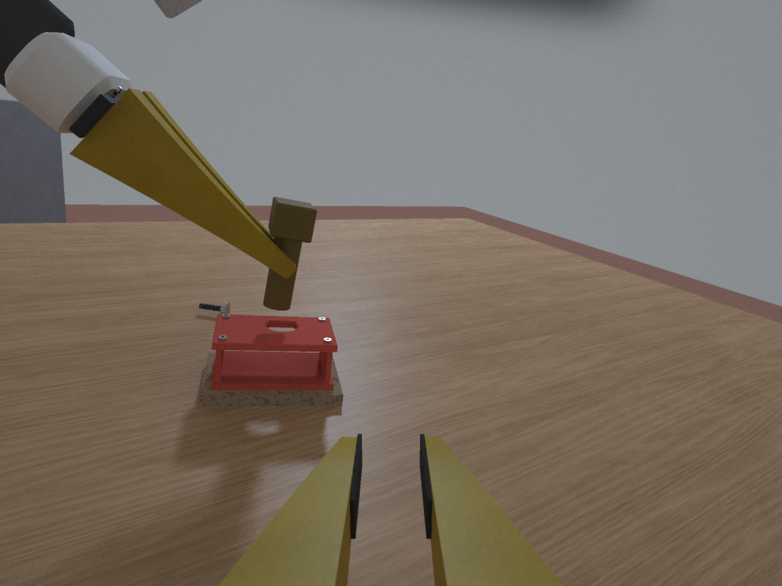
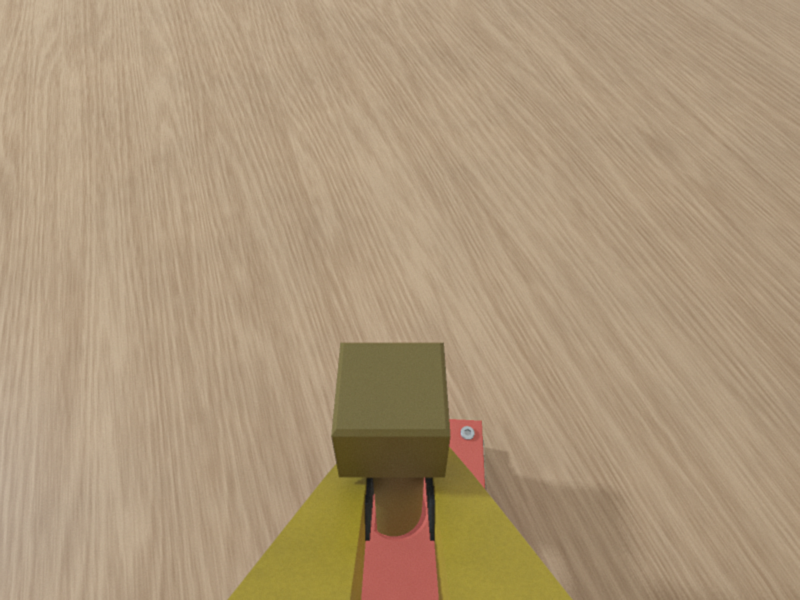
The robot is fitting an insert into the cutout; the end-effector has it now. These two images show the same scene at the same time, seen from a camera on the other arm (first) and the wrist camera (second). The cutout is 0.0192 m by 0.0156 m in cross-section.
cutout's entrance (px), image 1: (282, 324)
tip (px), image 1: (276, 305)
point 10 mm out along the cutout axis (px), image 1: (283, 310)
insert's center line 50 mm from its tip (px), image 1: (290, 227)
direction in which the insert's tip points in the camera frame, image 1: [-0.22, 0.94, 0.26]
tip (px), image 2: (394, 507)
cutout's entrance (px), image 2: (397, 506)
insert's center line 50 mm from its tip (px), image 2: (392, 420)
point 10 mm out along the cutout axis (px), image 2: (398, 496)
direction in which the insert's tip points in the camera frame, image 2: [0.00, 0.69, 0.73]
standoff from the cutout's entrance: 12 mm
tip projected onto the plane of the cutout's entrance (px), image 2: (393, 519)
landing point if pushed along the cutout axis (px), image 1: (275, 324)

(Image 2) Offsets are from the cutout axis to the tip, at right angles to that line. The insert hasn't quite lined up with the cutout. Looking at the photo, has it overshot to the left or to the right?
It has overshot to the left.

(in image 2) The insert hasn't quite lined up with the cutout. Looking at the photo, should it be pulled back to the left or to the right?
It should be pulled back to the right.

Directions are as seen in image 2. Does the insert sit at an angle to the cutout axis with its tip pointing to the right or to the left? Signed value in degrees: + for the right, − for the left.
2

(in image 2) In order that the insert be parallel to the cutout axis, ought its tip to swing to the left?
yes

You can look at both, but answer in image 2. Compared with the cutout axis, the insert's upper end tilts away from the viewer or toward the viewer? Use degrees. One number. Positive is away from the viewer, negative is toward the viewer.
6

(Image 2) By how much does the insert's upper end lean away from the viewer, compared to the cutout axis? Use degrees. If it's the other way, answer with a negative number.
6

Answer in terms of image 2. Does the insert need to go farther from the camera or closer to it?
Farther from the camera, by 4 mm.

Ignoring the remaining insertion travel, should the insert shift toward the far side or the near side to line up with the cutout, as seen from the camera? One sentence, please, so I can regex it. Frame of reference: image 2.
It should shift toward the far side.

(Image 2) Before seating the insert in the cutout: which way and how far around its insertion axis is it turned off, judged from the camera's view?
counterclockwise 3°

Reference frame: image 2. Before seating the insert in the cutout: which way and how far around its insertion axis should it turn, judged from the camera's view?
clockwise 3°
